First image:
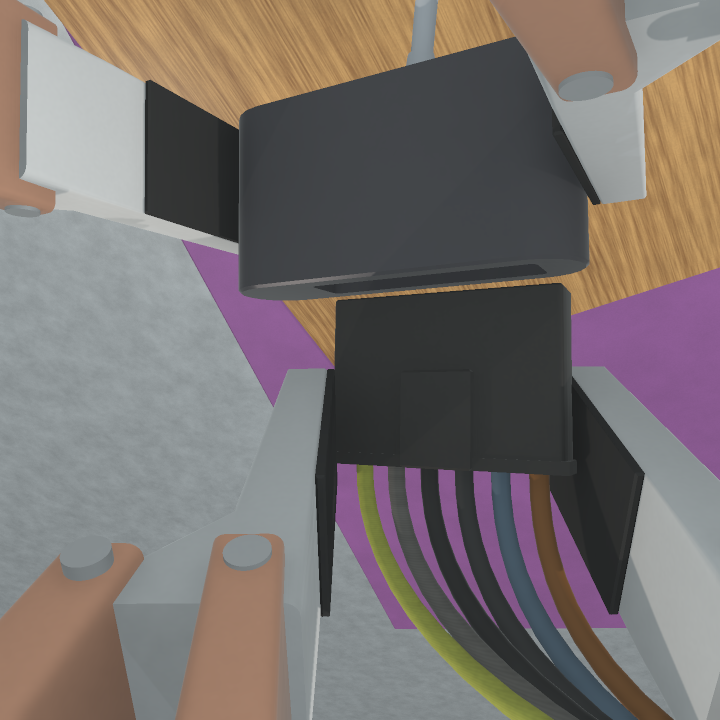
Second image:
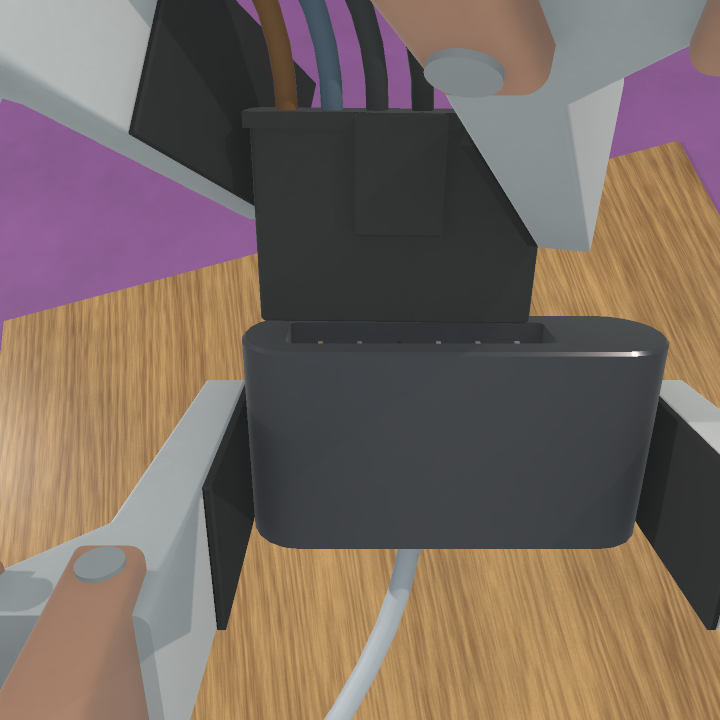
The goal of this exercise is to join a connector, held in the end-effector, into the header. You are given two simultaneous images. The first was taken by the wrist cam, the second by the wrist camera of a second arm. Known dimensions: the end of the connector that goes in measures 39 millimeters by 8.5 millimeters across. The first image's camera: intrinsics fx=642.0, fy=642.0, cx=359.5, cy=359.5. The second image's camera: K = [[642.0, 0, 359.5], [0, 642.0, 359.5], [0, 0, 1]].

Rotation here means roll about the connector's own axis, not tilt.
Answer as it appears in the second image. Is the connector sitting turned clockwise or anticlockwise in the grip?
anticlockwise
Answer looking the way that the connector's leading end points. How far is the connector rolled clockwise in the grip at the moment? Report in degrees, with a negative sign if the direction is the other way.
-27
